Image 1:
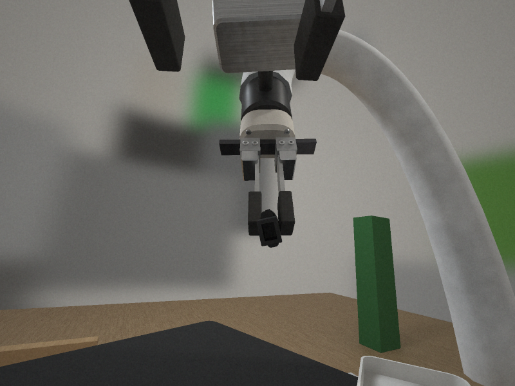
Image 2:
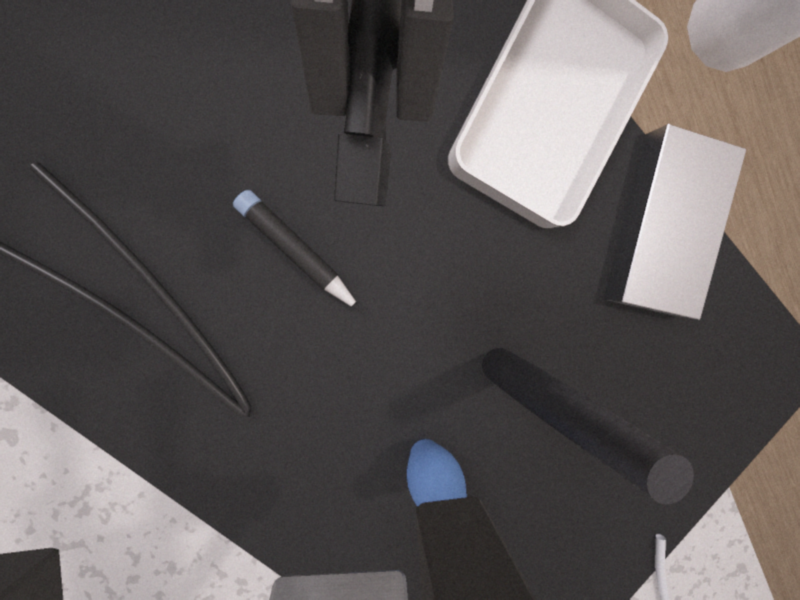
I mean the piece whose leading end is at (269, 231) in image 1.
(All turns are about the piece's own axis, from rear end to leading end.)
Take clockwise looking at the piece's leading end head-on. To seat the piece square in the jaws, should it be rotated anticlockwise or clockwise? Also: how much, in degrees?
clockwise, 12°
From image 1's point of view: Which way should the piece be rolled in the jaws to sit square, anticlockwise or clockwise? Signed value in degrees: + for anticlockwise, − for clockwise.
-12
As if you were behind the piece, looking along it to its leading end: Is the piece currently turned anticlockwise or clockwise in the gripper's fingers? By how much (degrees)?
clockwise, 12°
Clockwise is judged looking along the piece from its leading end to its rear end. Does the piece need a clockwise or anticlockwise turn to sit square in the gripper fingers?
clockwise
